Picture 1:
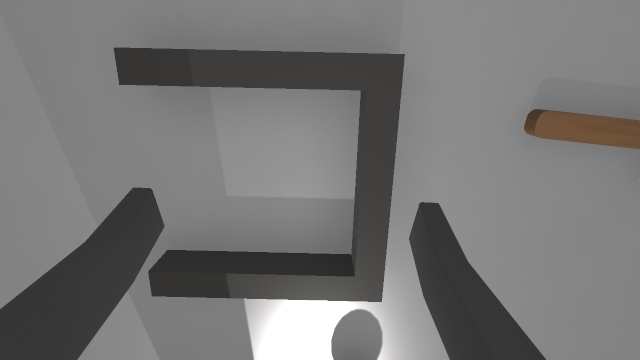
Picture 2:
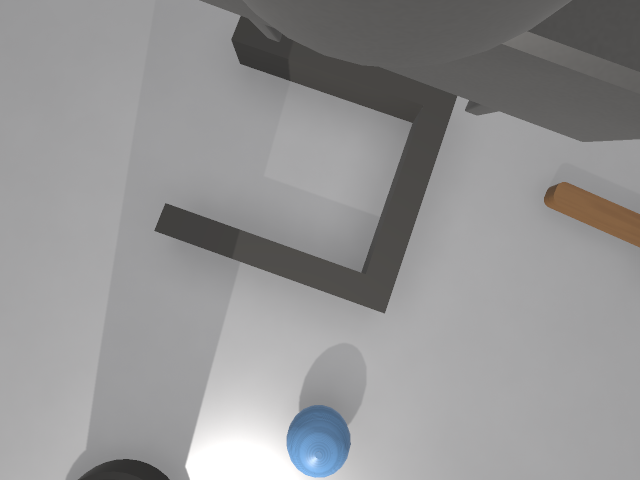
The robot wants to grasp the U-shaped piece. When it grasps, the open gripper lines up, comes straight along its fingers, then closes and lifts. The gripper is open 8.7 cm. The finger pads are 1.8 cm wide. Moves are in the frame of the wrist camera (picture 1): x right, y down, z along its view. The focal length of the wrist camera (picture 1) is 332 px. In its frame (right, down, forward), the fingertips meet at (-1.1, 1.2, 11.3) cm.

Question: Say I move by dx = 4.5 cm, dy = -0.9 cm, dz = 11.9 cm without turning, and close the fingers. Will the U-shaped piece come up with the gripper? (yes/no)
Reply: yes

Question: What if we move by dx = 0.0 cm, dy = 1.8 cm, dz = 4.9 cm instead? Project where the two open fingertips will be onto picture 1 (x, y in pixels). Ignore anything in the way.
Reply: (207, 237) and (385, 246)

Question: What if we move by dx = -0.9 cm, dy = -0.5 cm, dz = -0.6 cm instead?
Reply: (123, 195) and (392, 209)

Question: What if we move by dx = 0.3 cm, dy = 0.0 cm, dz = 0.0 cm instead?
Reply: (168, 208) and (423, 221)

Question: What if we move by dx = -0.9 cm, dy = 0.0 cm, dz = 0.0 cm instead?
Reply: (132, 208) and (387, 221)
